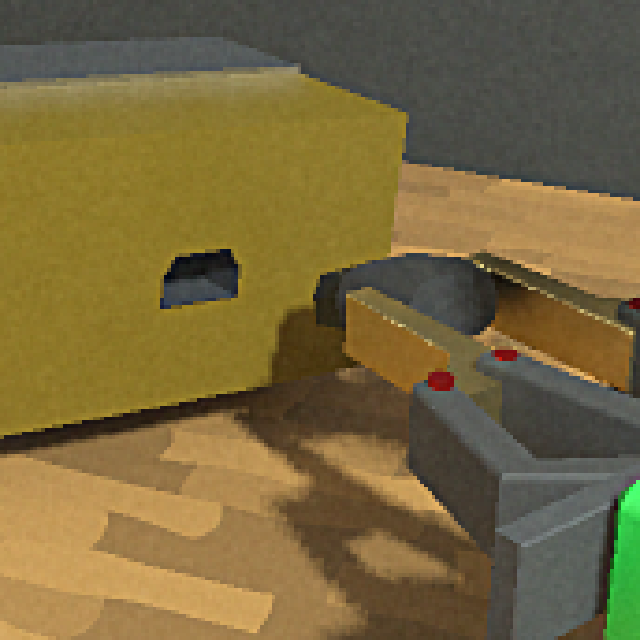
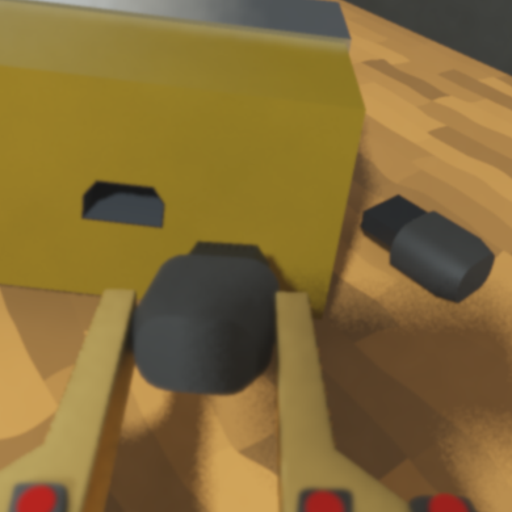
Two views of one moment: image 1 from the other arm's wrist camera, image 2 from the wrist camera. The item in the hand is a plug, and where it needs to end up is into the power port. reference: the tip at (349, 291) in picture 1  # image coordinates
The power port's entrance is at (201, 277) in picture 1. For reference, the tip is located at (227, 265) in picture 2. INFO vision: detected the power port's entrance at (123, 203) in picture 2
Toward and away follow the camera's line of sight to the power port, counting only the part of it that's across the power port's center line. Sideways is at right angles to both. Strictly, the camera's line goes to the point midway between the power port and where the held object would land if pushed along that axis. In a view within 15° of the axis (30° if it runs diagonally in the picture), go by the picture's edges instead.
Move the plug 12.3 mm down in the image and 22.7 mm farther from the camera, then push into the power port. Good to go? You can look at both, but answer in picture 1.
No. That move goes the wrong way. Tilt the plug's back end 9 degrees down in the image and 14 degrees farther from the camera, pivoting on its tip. Twist it 7 degrees clockwise, as seen from its back end. Shift the plug 12.3 mm down in the image and 22.7 mm closer to the camera. Then slide it straight in.
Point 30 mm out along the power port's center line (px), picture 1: (288, 326)
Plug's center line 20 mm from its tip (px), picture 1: (403, 299)
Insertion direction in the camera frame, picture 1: [-0.62, -0.28, 0.74]
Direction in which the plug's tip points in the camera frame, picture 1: [-0.52, -0.03, 0.85]
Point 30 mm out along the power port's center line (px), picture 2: (96, 289)
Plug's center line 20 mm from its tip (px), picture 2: (212, 307)
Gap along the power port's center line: 17.9 mm
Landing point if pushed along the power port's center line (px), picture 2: (230, 216)
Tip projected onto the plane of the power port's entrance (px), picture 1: (297, 264)
